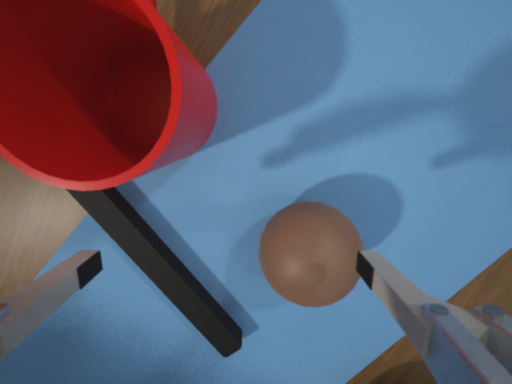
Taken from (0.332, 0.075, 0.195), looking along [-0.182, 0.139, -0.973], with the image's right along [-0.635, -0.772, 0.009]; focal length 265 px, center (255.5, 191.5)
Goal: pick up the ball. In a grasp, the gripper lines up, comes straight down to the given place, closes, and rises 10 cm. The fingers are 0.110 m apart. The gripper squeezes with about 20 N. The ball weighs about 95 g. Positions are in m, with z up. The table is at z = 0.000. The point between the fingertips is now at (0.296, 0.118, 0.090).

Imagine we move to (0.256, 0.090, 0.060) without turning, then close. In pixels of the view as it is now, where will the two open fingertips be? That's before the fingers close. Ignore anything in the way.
(221, 255) and (418, 255)

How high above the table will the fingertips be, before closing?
0.060 m

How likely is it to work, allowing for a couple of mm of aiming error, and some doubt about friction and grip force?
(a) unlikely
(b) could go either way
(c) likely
a

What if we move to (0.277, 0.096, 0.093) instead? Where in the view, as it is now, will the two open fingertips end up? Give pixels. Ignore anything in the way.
(169, 264) and (428, 265)

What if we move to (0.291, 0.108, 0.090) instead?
(127, 255) and (382, 255)

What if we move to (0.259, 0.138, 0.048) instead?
(161, 288) and (338, 288)

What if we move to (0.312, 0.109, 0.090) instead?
(88, 220) and (352, 221)
